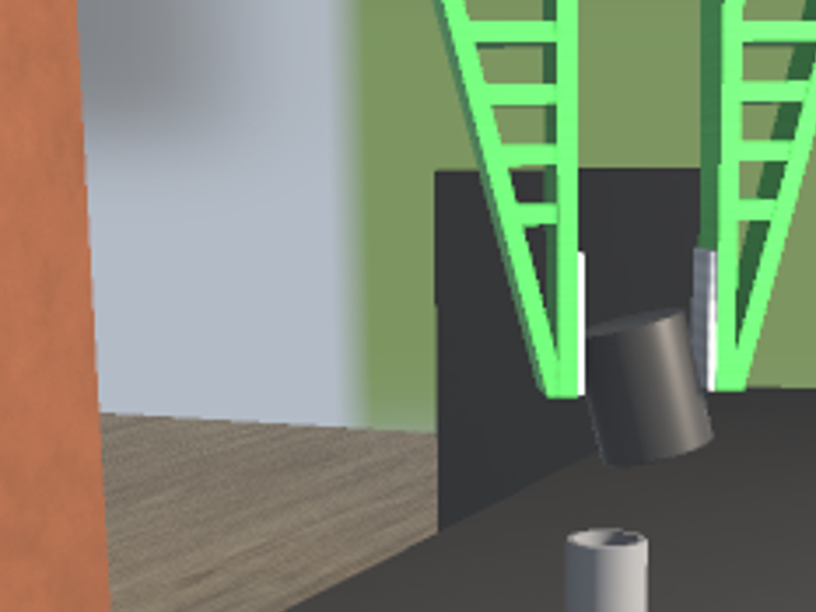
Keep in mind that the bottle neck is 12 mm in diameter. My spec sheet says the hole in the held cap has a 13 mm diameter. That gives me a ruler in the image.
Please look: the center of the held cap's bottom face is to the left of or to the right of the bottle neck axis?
right

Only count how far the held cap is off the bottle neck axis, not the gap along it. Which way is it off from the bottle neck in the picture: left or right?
Right

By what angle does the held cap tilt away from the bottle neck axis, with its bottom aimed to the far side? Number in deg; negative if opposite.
+2

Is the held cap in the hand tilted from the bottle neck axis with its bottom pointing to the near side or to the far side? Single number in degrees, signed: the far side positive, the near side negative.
+2

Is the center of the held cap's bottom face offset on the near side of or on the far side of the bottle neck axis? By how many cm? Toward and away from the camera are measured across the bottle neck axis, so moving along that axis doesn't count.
Can't tell exactly from this view: somewhere between 0.10 cm to the near side and 0.90 cm to the far side. A closer look or another angle would help.

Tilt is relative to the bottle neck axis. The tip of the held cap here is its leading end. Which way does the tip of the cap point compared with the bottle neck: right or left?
Right

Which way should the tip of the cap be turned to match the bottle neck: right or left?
Left

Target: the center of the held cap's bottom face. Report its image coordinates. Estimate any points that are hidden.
(657, 450)

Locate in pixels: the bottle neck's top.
(606, 538)

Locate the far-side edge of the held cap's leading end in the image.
(656, 439)

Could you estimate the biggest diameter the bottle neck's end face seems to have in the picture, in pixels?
81 px

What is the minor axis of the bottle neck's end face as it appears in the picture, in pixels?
18 px

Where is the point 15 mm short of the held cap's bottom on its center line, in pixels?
(634, 351)

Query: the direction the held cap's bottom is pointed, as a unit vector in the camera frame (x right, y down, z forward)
[0.24, 0.95, 0.20]

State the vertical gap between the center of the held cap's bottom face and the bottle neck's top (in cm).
1.29 cm

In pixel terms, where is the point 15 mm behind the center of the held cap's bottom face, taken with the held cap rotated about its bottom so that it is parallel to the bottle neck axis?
(659, 348)

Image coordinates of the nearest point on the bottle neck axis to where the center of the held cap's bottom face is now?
(607, 452)

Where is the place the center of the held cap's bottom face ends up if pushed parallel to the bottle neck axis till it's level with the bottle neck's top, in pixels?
(656, 535)
